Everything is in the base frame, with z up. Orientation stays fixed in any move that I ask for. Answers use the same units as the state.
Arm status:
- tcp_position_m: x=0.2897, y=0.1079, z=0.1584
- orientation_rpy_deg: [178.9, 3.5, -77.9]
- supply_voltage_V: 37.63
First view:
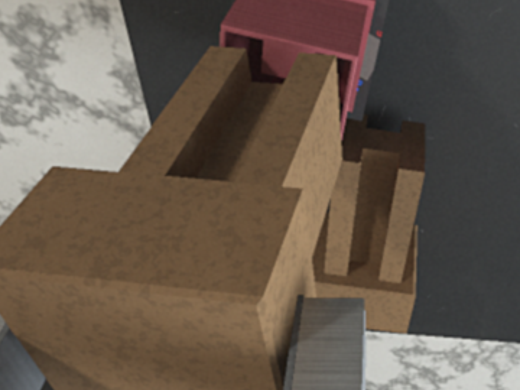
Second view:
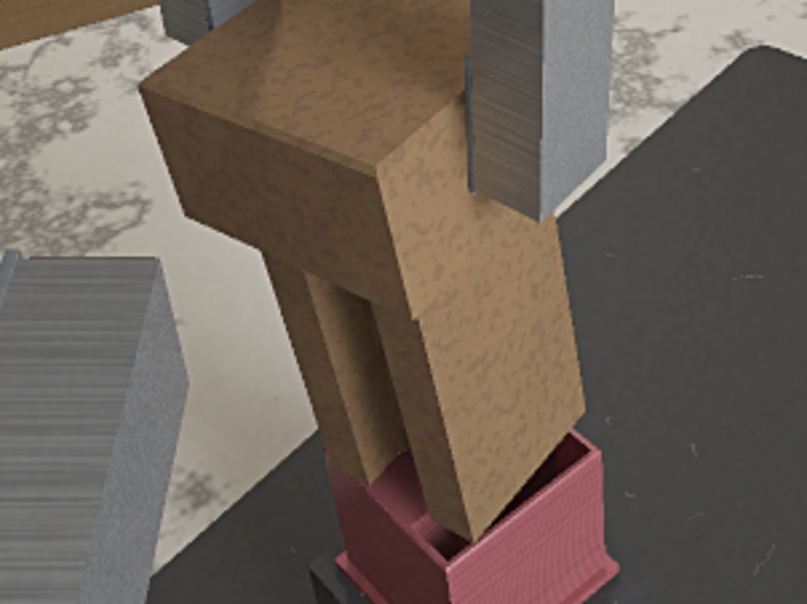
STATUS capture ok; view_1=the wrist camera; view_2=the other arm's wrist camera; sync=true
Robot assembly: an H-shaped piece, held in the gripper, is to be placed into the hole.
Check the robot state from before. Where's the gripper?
x=0.2897, y=0.1079, z=0.1584
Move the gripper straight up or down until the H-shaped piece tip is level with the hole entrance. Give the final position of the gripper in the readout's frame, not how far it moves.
x=0.2897, y=0.1079, z=0.1551
